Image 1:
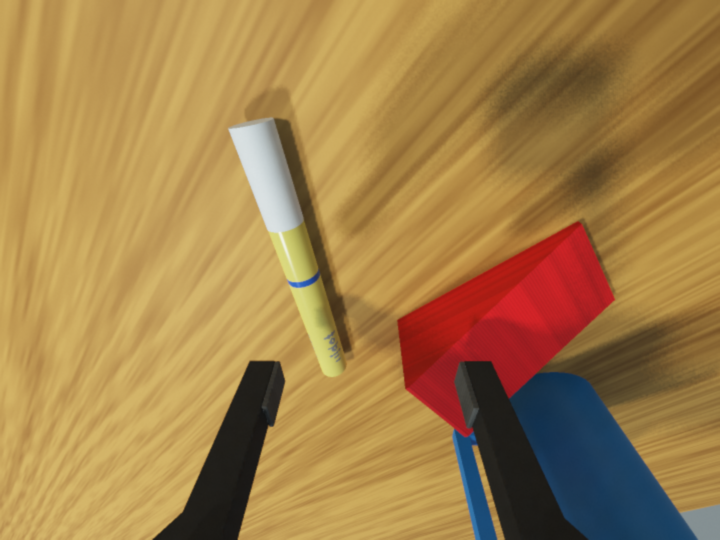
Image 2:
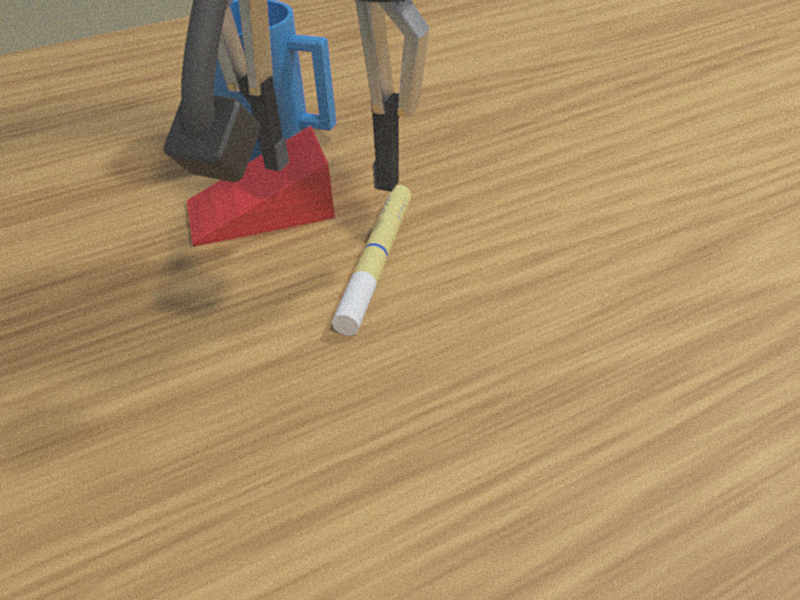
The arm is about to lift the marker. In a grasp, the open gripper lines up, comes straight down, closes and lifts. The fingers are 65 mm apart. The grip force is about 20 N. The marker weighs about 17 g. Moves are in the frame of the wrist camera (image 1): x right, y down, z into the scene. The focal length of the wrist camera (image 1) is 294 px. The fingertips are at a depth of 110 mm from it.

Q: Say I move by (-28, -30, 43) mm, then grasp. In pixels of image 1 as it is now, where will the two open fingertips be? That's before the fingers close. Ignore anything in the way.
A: (250, 286) and (375, 285)

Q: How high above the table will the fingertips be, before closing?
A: 4 mm

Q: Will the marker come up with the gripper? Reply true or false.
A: true
